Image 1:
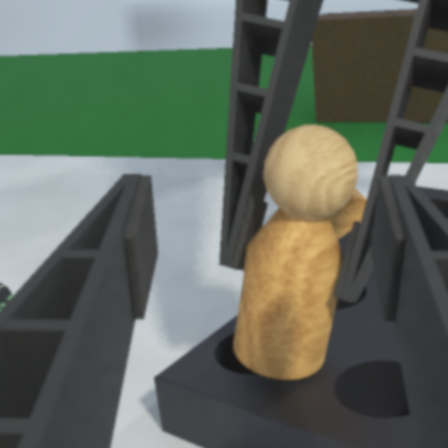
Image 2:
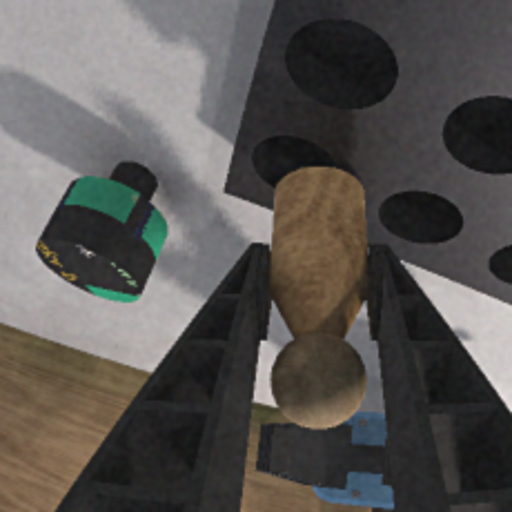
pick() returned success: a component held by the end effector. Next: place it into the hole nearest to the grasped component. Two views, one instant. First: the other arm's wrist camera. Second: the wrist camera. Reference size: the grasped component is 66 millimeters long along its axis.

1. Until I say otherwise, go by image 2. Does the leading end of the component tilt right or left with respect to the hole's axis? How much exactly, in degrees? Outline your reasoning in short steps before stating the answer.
Leading end at (319, 194)
50 mm back along its center line: (318, 361)
If it were straight, that would be at (271, 354)
The difference has a component of 47.2 px right
At about 4.13 px/mm, that's 47.2 / 4.13 = 11.4 mm
Its rear end leans asin(11.4 / 50) = 13° that way, so its leading end points left
Answer: left, 13 degrees
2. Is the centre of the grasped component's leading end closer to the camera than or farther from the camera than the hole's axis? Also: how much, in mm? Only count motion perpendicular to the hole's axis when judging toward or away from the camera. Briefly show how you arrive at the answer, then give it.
Image 2: leading end at (319, 194), hole at (294, 168)
Image 1: leading end at (278, 350), hole at (258, 349)
Let g be the gap along the axis, d the offset away from image 2's camera, and s the offset to the right in image 2
s ≈ 9.0 mm
In image 2 it looks 4.7 mm out along the axis: 0.77 g + 0.63 d - 0.03 s = 4.7
In image 1 it looks -0.9 mm out along the axis: 0.85 g - 0.44 d - 0.29 s = -0.9
Solving: g = 3.7 mm, d = 3.3 mm
Answer: farther, 3.3 mm
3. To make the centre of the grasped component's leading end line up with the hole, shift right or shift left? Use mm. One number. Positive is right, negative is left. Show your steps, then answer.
Leading end at (319, 194), hole at (294, 168)
Gap along the axis ≈ 3.7 mm
Pushed straight in, it lands at (322, 184)
Its miss has a component of 31.2 px right
Scale that way ≈ 3.45 px/mm
Offset = 31.2 / 3.45 = 9.0 mm
Answer: -9.0
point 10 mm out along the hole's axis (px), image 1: (255, 319)
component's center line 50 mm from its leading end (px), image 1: (307, 190)
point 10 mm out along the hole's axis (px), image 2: (285, 194)
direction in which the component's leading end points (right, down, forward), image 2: [0.01, -0.90, 0.44]
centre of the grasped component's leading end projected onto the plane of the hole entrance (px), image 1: (279, 362)
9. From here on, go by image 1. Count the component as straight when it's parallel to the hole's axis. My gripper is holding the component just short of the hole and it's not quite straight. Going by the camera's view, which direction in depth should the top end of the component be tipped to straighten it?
Away from the camera
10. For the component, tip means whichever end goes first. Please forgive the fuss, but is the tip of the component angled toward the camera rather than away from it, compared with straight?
No
